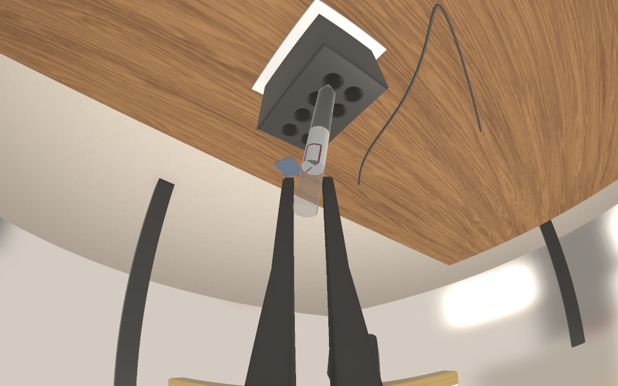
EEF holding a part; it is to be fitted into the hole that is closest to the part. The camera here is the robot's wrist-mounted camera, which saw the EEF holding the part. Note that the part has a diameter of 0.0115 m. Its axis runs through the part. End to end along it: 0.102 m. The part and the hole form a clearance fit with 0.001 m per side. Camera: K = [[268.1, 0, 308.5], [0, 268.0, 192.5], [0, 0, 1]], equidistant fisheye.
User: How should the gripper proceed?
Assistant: Tilt the part's rear end 9.4° right, pivoting on its tip. Move the part 3.5 mm right and 2.7 mm toward the camera. Then guide it straight in.
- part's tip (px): [328, 86]
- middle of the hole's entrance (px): [332, 81]
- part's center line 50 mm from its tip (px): [319, 132]
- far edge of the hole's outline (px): [333, 89]
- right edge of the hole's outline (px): [342, 80]
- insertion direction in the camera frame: [-0.01, -0.82, 0.57]
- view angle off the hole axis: 31.8°
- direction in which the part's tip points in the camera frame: [0.15, -0.81, 0.56]
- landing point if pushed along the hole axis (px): [328, 85]
